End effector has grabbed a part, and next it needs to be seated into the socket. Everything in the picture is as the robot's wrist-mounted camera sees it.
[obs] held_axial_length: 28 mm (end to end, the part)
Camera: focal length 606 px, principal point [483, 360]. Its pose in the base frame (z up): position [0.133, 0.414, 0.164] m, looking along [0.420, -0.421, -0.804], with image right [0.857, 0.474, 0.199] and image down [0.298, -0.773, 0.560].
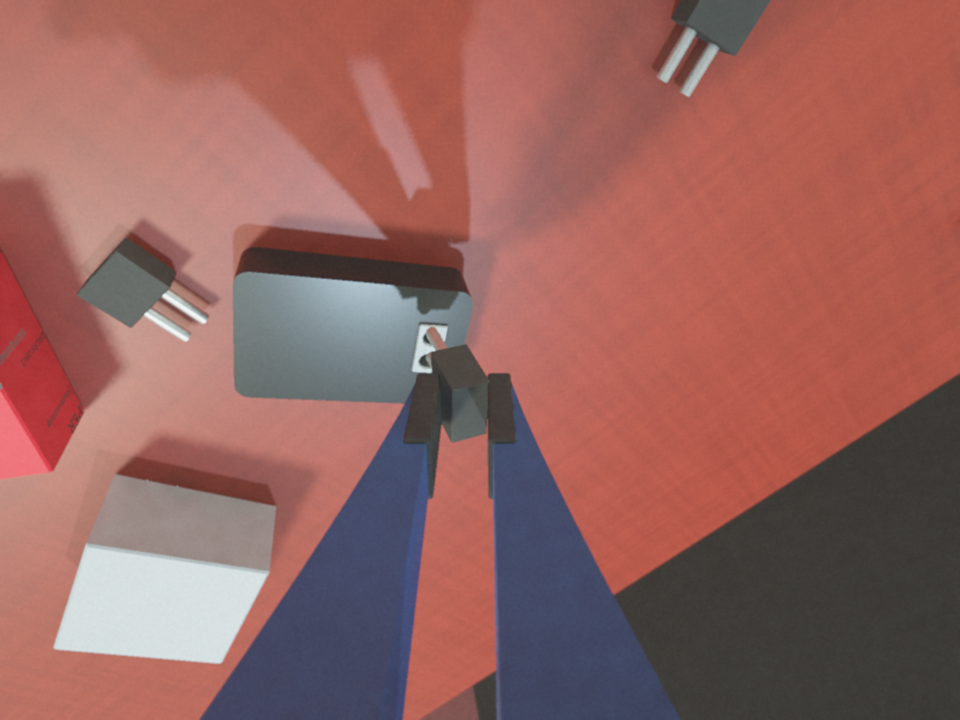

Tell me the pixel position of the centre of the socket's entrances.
[429, 350]
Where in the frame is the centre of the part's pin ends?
[431, 343]
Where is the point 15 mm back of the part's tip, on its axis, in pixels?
[451, 379]
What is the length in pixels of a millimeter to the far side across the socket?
2.8
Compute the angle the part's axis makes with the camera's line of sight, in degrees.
41
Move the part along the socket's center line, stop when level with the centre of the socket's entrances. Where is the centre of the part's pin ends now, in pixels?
[425, 318]
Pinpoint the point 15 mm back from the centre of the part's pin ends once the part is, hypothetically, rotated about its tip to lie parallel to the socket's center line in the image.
[439, 377]
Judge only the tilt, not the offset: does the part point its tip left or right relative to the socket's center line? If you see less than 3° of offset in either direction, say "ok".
left
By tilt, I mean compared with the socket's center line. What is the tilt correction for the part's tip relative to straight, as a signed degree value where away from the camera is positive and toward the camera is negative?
+6°
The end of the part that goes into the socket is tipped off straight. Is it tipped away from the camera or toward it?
toward
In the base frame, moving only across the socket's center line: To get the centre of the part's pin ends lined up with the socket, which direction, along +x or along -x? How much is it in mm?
5.9 mm +x
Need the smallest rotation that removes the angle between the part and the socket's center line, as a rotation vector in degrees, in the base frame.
[1, -12, 0]
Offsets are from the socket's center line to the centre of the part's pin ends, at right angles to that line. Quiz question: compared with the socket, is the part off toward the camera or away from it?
Toward it
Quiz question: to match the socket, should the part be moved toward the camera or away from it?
Away from it
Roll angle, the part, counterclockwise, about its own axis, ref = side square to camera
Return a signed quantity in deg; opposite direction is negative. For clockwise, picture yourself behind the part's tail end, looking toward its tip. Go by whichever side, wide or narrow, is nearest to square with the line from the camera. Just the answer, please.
-22
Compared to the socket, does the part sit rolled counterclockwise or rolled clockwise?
counterclockwise
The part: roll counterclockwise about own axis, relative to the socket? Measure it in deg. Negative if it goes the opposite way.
11
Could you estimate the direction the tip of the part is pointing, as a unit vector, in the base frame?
[-0.21, -0.02, -0.98]
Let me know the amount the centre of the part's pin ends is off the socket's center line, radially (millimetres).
11.0
